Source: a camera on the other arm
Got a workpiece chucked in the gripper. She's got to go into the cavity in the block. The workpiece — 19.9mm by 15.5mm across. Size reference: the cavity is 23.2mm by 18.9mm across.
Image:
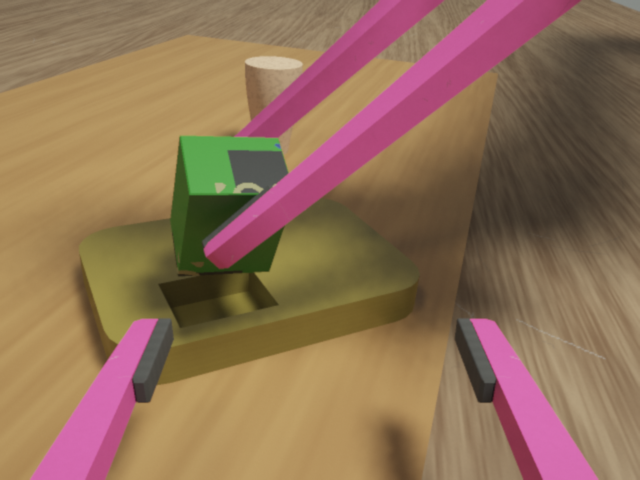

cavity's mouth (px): (217, 294)

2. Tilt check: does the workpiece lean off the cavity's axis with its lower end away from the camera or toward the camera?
away

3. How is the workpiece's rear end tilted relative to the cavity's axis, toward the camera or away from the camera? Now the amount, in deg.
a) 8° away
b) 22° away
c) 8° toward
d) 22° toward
d
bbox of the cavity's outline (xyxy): [158, 265, 279, 328]
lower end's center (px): (219, 246)
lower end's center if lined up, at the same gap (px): (216, 244)

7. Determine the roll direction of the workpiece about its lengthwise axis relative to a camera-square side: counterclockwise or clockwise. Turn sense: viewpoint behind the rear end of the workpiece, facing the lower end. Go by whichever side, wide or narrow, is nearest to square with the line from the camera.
counterclockwise

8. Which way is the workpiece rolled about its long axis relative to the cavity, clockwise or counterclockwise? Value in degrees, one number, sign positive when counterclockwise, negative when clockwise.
-9

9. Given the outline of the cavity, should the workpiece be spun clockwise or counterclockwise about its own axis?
counterclockwise
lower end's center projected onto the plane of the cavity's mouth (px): (220, 296)
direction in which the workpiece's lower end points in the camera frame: [-0.25, 0.61, 0.75]
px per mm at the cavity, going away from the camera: 2.4
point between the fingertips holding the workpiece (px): (200, 224)
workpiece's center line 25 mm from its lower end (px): (236, 165)
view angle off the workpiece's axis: 39°

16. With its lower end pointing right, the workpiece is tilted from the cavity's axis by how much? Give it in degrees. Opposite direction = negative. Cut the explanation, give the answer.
-8

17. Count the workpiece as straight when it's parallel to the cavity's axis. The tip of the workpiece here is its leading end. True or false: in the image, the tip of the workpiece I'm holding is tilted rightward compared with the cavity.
False
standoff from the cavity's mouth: 0.0133 m
